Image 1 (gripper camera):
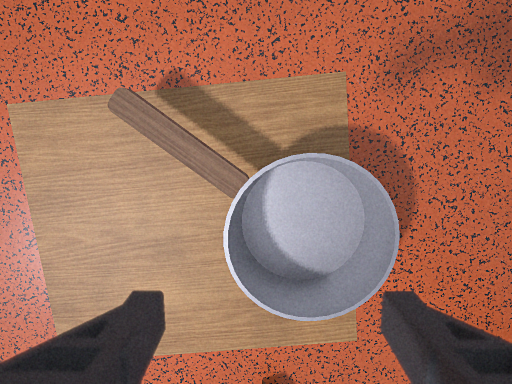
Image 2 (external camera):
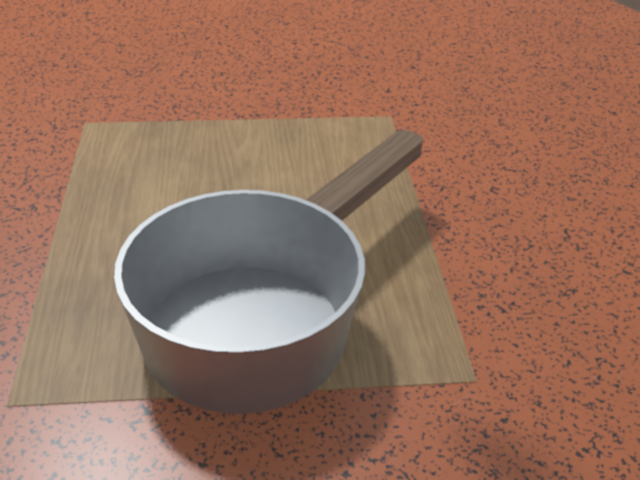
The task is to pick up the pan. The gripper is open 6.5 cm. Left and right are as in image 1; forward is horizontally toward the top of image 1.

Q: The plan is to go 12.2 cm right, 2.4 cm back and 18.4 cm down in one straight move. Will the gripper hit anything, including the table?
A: No.
